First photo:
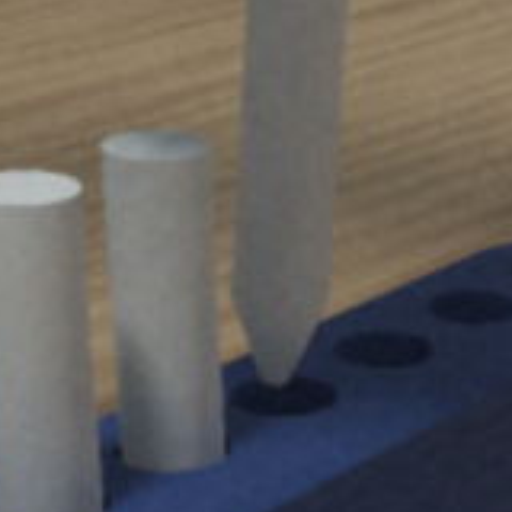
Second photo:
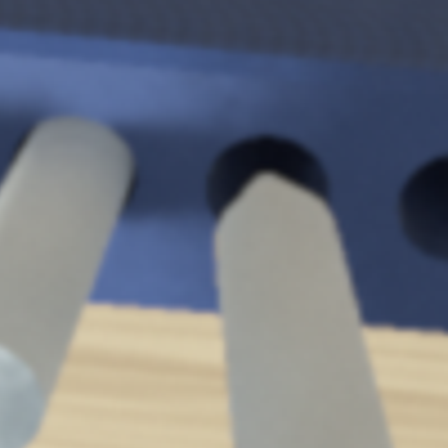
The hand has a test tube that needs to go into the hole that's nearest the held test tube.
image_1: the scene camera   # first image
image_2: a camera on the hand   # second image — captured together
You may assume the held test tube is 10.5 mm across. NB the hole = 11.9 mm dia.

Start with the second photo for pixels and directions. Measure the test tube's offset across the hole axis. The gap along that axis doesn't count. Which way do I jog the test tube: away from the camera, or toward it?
away
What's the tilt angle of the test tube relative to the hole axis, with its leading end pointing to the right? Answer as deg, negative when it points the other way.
-9
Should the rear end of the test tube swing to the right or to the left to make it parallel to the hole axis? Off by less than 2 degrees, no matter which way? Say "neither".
left
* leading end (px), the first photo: [274, 381]
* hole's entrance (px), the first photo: [284, 396]
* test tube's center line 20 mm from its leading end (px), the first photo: [285, 204]
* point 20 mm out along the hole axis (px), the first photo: [278, 224]
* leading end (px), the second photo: [266, 187]
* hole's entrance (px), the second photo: [267, 191]
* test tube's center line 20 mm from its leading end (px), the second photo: [288, 312]
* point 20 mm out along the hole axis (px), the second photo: [249, 316]
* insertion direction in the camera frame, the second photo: [0.00, -0.31, 0.95]
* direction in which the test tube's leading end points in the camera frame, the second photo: [-0.16, -0.31, 0.94]
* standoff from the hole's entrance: 1.5 mm
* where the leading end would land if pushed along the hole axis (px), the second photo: [267, 179]
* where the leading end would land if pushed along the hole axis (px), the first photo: [274, 394]
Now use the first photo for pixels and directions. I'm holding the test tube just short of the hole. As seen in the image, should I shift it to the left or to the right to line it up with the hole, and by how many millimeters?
To the right, 1.0 mm
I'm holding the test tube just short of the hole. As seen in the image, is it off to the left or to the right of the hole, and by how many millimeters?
To the left, 1.0 mm
